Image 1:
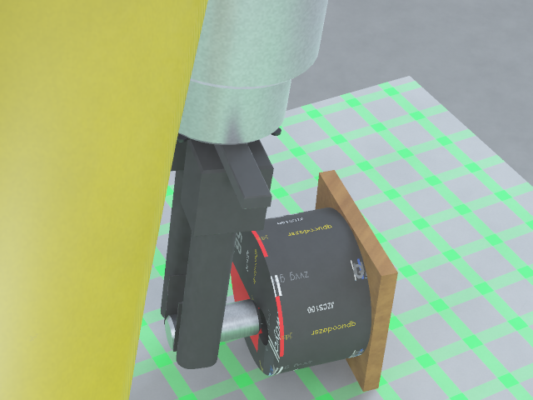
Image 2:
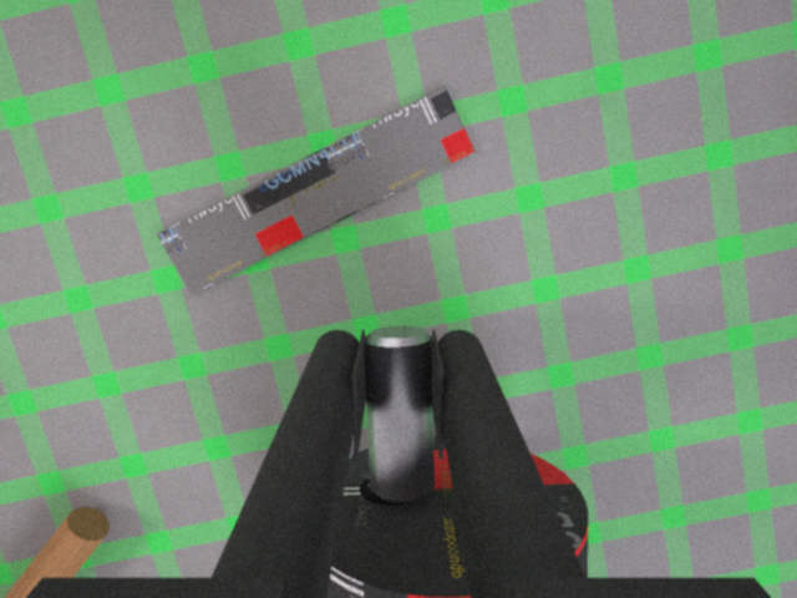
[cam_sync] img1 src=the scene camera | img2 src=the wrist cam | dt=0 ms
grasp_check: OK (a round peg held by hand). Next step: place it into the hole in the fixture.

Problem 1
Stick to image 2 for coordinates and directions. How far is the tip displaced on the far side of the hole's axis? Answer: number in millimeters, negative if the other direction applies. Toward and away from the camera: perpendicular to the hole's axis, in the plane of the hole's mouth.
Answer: -5

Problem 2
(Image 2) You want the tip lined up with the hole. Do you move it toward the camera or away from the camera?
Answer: away
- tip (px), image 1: (256, 316)
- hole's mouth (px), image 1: (262, 326)
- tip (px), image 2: (402, 489)
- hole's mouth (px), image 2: (392, 487)
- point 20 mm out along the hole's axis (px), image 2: (389, 419)
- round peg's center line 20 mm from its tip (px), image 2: (400, 418)
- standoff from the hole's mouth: 2 mm
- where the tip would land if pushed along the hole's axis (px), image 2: (403, 496)
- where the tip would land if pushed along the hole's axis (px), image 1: (260, 315)

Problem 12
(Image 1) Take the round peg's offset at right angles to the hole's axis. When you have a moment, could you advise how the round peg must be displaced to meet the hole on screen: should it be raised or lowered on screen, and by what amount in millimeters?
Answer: Lowered, 5 mm

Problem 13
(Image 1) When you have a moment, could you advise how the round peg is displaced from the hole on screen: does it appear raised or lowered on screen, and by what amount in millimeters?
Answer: Raised, 5 mm
